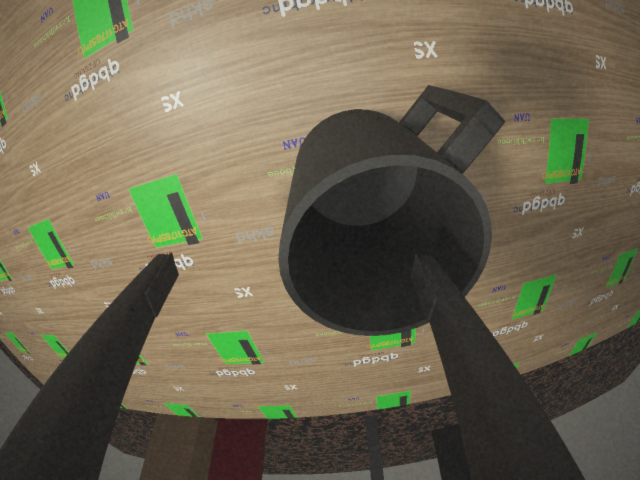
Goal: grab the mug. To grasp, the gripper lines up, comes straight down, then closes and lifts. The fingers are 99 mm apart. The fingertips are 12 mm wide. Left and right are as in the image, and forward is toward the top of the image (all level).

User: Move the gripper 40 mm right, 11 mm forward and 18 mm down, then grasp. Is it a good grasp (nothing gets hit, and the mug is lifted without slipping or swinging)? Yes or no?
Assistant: Yes

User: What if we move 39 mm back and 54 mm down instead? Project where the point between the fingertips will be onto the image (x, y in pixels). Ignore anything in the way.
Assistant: (300, 263)

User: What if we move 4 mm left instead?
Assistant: (281, 266)

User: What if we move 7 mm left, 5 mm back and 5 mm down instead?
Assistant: (274, 268)

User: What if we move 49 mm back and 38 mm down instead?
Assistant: (299, 292)
